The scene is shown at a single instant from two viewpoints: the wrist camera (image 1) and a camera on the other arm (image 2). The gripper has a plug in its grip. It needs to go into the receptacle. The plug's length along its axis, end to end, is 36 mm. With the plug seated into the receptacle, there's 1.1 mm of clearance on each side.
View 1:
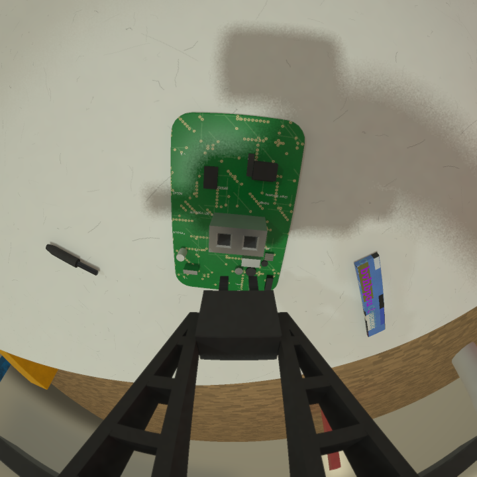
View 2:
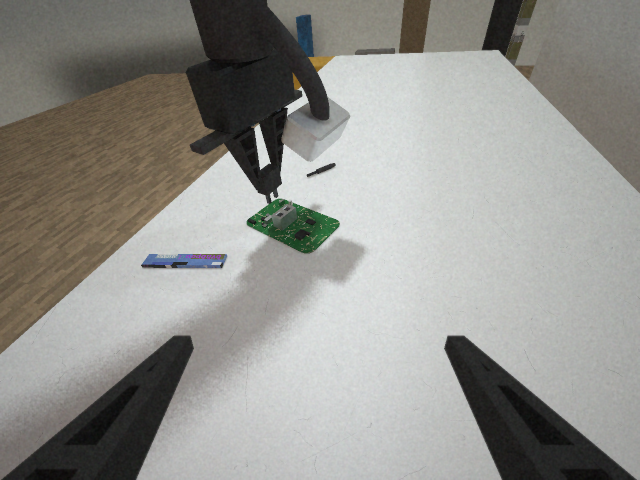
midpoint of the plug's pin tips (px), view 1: (238, 279)
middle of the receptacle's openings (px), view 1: (237, 241)
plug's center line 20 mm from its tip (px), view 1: (238, 312)
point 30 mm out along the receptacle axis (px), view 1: (233, 284)
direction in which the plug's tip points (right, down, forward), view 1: [0.00, -0.45, 0.89]
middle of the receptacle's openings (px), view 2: (283, 211)
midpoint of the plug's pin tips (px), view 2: (272, 199)
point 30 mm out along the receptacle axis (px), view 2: (279, 187)
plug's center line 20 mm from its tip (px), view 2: (269, 184)
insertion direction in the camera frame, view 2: [0.07, 0.74, 0.67]
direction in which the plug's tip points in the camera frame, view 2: [0.07, 0.71, 0.70]
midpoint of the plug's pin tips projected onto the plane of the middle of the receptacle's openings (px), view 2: (275, 209)
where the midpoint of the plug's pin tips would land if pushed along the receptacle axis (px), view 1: (239, 262)
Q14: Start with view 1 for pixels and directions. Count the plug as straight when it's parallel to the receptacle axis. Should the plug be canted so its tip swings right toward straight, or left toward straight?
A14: Right
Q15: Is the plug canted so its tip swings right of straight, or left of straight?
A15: Left
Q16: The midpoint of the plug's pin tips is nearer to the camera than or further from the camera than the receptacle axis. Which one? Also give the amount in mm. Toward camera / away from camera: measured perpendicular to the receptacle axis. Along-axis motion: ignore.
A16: 11.2 mm further
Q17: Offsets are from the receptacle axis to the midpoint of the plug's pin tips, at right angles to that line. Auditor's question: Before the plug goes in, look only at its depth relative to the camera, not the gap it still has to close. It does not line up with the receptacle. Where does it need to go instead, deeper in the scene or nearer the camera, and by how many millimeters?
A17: Nearer the camera, 11.2 mm
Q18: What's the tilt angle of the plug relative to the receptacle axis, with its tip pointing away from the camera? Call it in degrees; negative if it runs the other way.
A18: 1
